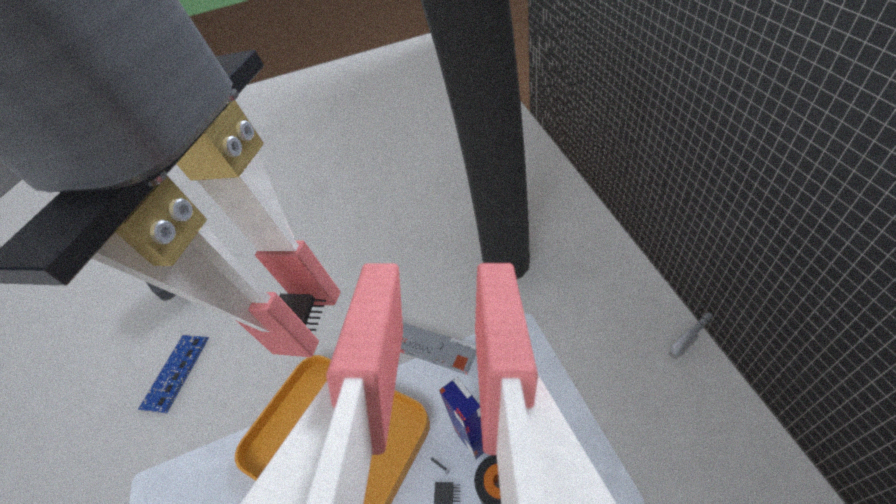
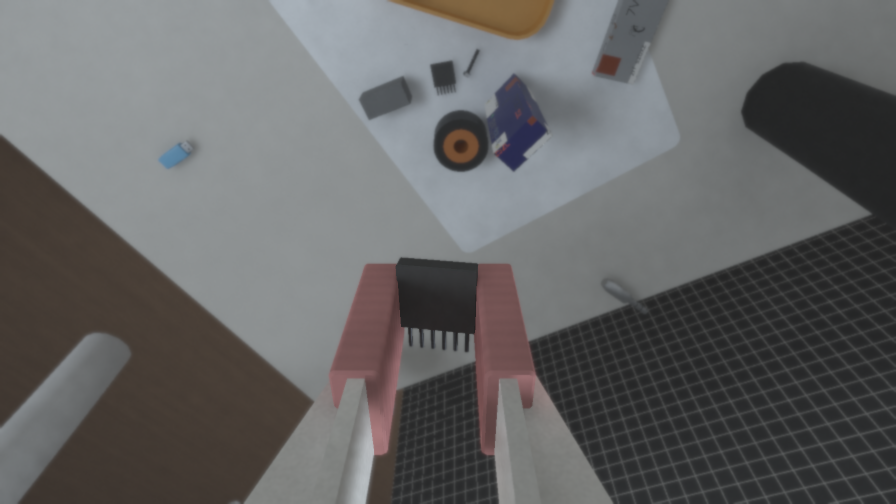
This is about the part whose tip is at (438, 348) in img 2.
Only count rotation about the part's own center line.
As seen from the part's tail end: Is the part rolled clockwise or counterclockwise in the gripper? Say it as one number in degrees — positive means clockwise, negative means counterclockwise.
+9

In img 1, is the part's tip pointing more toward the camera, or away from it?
Toward

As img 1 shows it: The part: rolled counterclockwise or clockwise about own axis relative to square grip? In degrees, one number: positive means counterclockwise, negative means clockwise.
+9
